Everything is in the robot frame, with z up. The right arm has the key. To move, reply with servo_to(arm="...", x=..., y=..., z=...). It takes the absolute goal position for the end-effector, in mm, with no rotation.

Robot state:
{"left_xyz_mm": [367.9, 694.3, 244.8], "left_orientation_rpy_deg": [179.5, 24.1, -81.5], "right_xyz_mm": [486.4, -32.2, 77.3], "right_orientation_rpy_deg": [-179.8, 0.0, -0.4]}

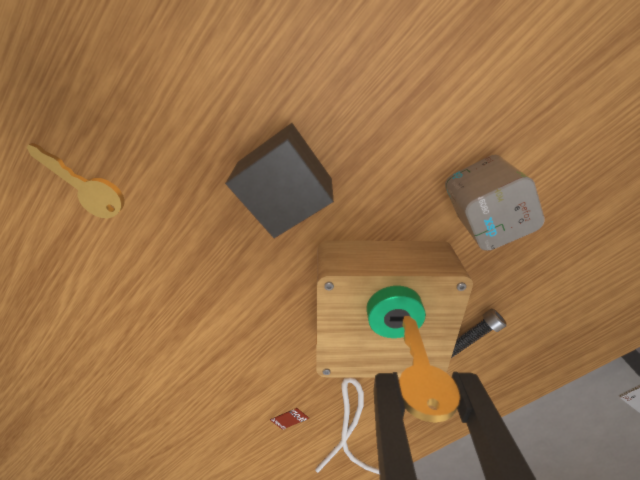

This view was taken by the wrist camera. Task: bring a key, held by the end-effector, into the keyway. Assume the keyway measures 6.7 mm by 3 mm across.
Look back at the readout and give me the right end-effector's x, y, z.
[486.4, -32.2, 77.3]
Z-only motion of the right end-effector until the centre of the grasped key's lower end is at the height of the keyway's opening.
servo_to(arm="right", x=486.4, y=-32.2, z=67.6)
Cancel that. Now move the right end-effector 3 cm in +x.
servo_to(arm="right", x=516.4, y=-32.2, z=77.3)
